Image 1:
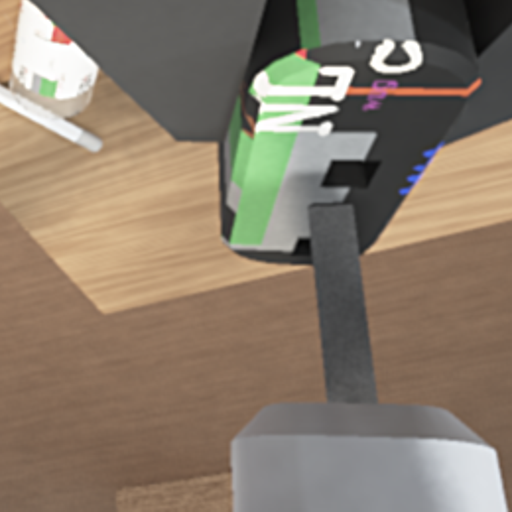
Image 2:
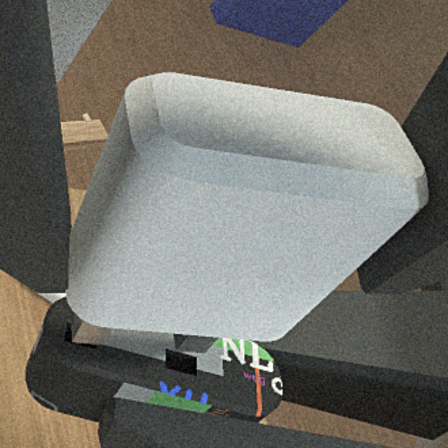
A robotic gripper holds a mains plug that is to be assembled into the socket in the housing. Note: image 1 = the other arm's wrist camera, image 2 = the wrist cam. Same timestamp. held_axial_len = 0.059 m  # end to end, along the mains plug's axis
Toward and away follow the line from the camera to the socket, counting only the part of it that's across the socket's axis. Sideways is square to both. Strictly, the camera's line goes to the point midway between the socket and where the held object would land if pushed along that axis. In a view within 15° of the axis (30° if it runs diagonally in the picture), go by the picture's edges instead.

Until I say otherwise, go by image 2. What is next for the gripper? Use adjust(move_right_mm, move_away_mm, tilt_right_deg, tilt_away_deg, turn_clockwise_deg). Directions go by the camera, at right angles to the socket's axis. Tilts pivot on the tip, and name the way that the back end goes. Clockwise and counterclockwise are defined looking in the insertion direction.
adjust(-0.1, 0.0, -1, 0, 12)
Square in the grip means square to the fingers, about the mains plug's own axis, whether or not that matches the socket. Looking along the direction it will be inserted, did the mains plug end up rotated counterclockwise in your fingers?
Yes
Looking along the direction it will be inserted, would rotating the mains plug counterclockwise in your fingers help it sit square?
No
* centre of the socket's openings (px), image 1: (330, 214)
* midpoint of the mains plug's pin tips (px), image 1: (334, 250)
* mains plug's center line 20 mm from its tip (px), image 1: (357, 458)
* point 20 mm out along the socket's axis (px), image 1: (351, 412)
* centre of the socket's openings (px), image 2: (131, 349)
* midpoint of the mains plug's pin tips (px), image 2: (137, 340)
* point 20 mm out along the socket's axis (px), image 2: (164, 299)
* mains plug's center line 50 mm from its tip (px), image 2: (253, 173)
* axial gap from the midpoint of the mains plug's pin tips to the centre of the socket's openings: 4.0 mm
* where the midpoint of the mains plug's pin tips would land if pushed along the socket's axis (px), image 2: (131, 349)
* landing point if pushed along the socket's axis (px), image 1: (330, 214)
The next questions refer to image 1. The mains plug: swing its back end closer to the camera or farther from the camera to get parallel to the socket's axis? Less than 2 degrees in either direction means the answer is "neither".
neither
